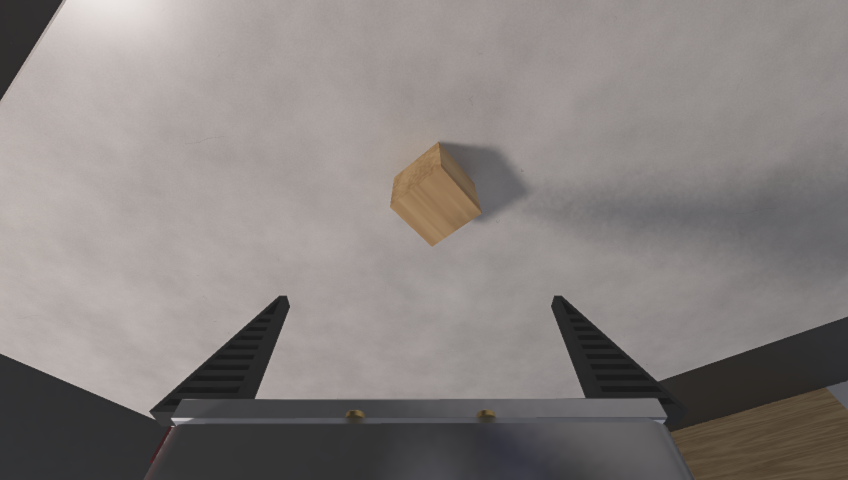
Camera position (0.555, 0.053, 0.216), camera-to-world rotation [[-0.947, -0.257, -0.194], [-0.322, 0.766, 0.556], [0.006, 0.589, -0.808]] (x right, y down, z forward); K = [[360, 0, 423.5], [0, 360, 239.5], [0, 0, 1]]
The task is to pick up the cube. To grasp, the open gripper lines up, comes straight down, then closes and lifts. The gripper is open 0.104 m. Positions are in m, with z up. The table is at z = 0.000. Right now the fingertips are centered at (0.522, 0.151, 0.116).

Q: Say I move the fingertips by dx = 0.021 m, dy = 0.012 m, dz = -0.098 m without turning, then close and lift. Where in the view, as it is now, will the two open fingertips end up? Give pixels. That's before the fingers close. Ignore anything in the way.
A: (298, 190) and (466, 191)

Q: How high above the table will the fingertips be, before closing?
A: 0.018 m

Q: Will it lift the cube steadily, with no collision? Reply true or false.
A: false

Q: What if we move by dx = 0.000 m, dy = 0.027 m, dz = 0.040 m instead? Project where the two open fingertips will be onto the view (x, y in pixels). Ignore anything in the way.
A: (244, 438) and (546, 437)

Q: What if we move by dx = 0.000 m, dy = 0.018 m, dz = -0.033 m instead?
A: (304, 277) and (514, 277)

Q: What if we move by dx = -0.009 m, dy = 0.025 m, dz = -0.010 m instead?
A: (307, 326) and (534, 326)

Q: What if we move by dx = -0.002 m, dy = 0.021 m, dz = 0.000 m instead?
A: (287, 334) and (530, 334)

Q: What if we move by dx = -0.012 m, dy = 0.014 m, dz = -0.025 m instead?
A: (326, 287) and (542, 287)

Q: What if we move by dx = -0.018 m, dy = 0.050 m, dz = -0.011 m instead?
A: (319, 359) and (525, 359)

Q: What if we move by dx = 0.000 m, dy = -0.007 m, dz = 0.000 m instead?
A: (290, 288) and (561, 289)

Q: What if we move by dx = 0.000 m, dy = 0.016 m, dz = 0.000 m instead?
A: (284, 326) and (533, 326)
